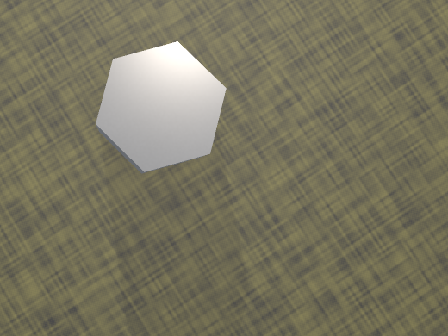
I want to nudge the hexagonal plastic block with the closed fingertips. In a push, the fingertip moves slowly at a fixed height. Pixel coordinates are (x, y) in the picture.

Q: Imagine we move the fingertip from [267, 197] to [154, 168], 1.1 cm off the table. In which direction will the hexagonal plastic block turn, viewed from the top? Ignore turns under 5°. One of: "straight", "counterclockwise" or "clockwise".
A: clockwise

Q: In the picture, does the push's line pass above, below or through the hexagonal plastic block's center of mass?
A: Below it

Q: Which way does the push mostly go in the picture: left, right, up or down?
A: left
